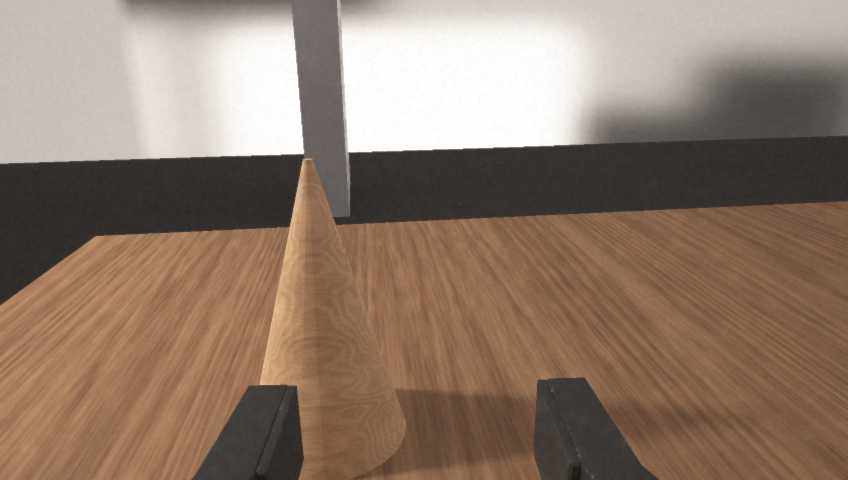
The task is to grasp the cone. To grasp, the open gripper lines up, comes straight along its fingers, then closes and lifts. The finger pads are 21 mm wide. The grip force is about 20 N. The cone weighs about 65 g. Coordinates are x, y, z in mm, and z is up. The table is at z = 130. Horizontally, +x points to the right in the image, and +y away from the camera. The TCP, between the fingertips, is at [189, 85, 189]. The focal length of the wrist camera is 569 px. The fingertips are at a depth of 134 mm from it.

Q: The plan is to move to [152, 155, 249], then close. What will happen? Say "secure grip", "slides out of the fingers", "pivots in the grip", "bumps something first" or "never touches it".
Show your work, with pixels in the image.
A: Open fingertips: [211, 125] and [385, 122]
Their height above the table: 119 mm
Way in: clear.
Between the pads: nothing. They close 18 mm to the side of it.
Answer: never touches it

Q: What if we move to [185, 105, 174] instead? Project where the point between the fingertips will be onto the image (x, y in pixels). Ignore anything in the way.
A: [402, 419]

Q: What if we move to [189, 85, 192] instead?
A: [418, 408]

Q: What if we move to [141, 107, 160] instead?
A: [252, 459]

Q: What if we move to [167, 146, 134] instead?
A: [361, 442]

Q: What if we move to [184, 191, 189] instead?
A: [408, 260]

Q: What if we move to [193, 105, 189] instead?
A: [432, 370]

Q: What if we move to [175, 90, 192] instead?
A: [356, 394]
